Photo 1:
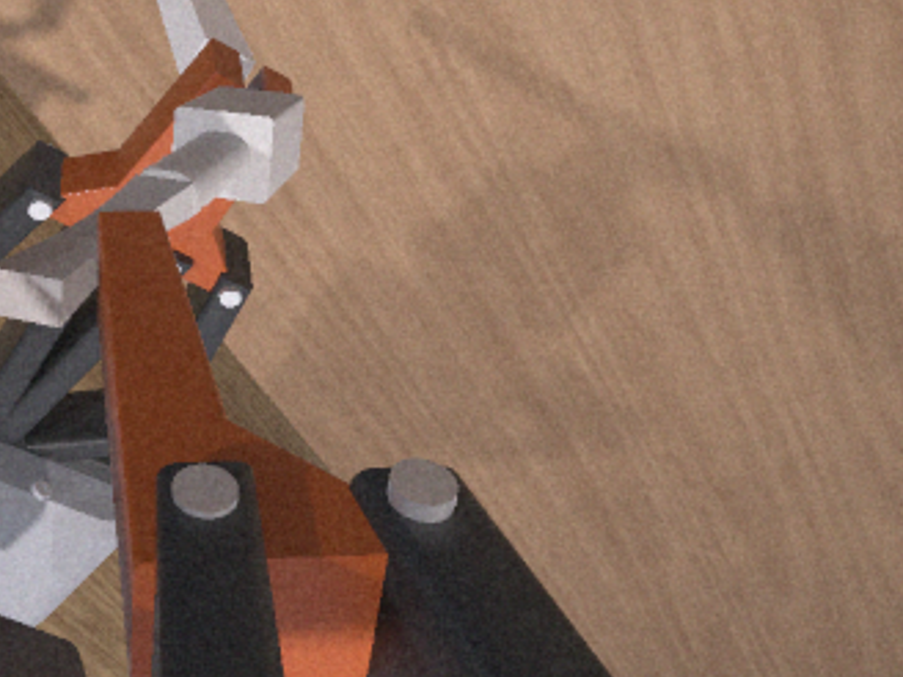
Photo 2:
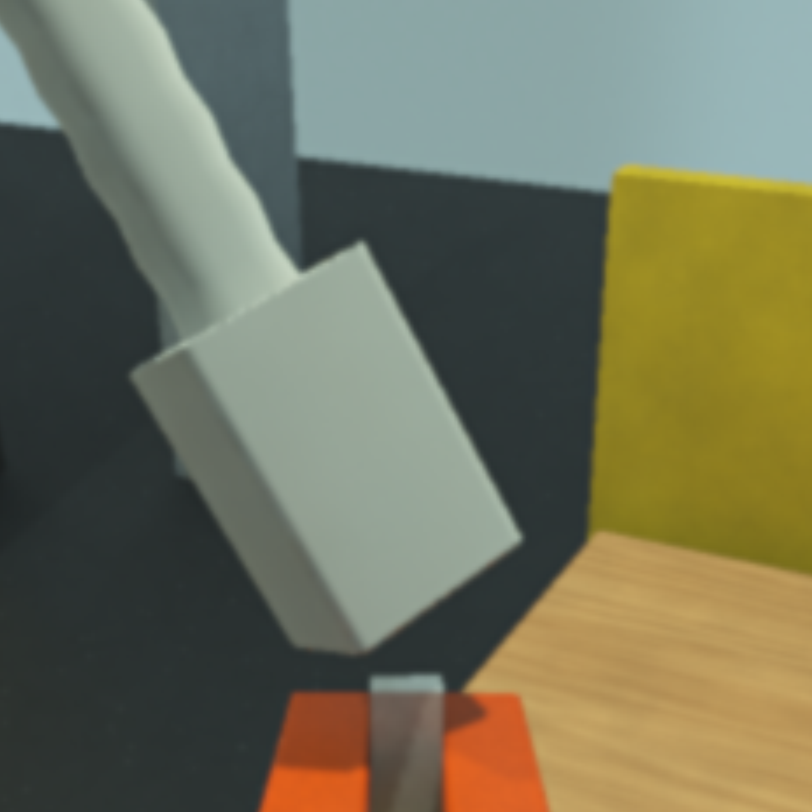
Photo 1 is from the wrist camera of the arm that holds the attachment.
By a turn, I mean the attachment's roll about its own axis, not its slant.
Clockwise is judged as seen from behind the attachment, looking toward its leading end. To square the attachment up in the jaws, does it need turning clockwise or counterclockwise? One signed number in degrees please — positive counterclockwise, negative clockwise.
3

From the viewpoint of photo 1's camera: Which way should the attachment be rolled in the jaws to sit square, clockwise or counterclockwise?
counterclockwise

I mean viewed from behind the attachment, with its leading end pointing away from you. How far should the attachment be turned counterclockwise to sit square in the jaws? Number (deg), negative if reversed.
3

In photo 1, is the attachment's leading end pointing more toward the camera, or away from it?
away
